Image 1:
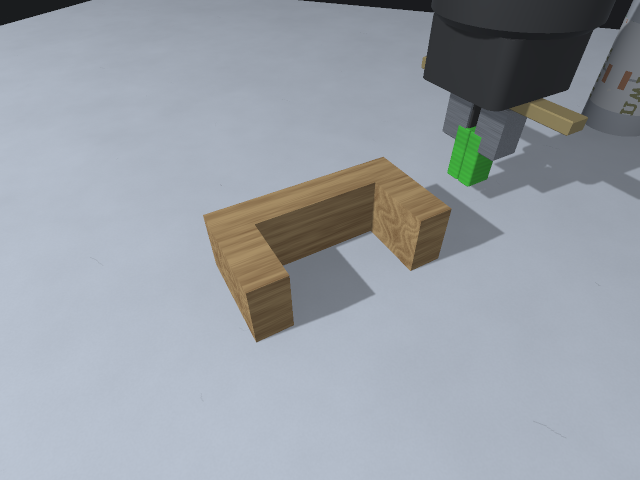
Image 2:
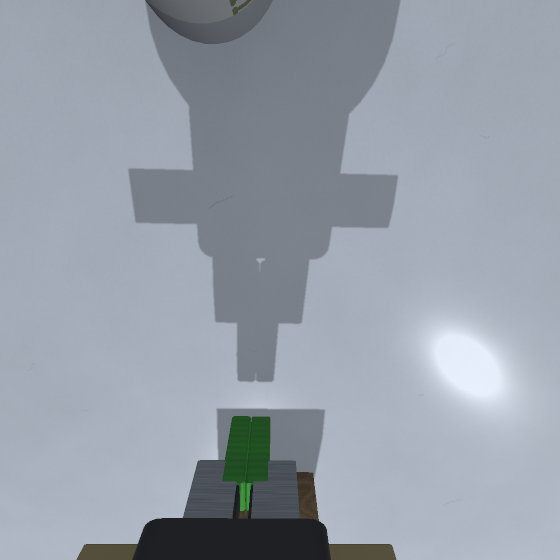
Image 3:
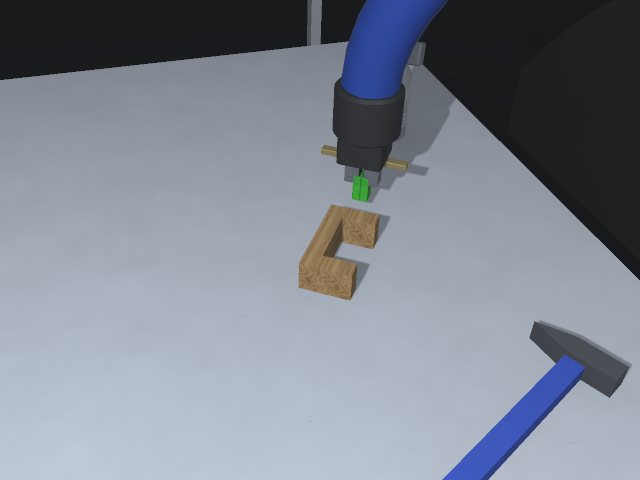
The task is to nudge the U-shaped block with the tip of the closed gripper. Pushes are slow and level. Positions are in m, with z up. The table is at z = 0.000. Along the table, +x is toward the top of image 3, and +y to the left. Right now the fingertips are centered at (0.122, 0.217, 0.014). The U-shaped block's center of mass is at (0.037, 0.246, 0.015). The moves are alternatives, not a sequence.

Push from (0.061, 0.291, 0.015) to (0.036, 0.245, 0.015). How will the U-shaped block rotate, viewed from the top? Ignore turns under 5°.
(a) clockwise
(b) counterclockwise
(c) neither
c

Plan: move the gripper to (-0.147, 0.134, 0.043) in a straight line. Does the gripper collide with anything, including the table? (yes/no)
yes

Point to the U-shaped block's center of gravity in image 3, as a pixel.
(334, 248)

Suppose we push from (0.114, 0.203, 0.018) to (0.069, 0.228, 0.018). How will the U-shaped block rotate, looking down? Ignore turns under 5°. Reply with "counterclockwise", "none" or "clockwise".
none

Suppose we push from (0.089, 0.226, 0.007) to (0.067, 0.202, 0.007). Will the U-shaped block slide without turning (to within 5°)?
No

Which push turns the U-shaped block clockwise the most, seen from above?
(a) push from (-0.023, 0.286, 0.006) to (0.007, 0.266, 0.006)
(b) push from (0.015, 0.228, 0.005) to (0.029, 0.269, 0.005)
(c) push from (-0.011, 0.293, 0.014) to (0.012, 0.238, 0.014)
(b)

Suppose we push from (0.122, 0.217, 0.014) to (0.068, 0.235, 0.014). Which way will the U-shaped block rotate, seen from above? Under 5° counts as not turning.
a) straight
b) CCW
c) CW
a

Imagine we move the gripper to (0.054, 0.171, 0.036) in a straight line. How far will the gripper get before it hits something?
All the way

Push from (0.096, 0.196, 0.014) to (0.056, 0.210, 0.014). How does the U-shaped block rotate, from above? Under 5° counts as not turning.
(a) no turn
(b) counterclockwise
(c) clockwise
c

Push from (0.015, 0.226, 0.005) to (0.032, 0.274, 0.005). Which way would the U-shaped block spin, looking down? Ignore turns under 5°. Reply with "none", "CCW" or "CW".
CW
